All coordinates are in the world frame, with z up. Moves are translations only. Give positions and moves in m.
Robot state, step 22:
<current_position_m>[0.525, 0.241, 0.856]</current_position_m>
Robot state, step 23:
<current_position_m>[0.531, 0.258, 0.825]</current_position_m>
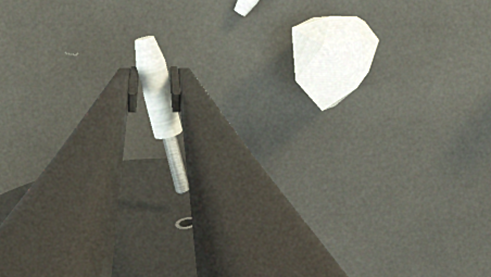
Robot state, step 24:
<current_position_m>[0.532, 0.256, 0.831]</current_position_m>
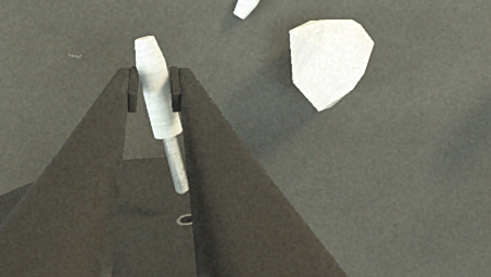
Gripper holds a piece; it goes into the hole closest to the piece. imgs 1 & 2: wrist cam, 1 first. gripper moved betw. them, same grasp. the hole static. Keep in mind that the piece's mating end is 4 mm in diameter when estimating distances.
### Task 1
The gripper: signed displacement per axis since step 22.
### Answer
[0.007, 0.015, -0.025]
